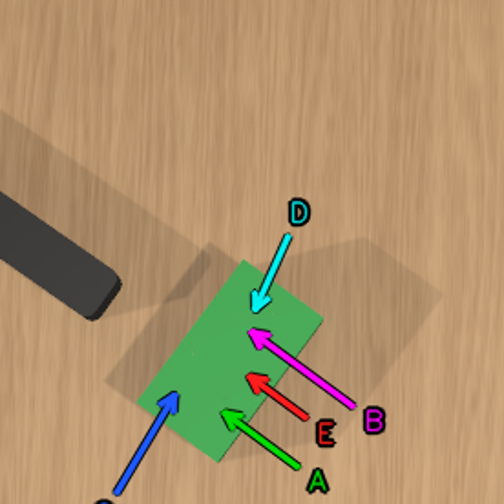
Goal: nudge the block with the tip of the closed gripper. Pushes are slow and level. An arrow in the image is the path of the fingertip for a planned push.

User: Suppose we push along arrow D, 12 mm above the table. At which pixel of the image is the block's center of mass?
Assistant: [231, 362]

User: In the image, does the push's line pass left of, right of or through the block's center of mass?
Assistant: Through it

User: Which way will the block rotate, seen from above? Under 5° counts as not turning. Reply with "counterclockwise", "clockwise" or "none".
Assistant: none
